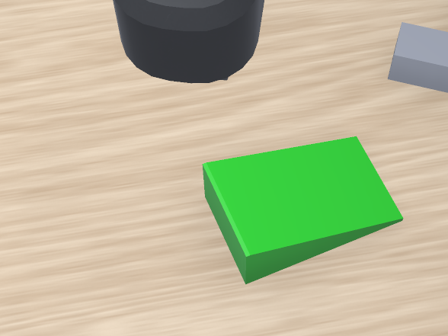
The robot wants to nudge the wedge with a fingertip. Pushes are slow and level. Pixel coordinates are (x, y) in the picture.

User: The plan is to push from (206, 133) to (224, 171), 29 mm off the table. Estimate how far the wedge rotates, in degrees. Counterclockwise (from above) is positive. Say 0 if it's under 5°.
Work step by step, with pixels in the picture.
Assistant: In the picture, it goes mostly down.
The center of mass is at (282, 206). Projected to the push's height, it's at (283, 191).
The push's line passes left of the center of mass.
Pushing down, left of the center of mass, turns it counterclockwise.
Answer: 10
